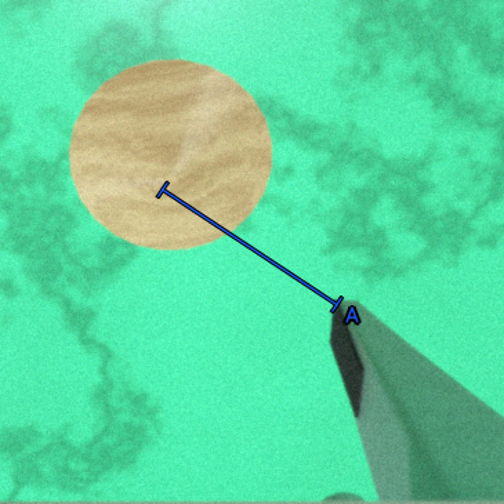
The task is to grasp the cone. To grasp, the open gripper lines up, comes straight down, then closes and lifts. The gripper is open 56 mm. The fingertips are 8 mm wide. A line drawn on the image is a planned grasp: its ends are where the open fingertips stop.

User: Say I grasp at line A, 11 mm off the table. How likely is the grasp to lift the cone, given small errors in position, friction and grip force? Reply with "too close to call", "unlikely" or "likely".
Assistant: unlikely
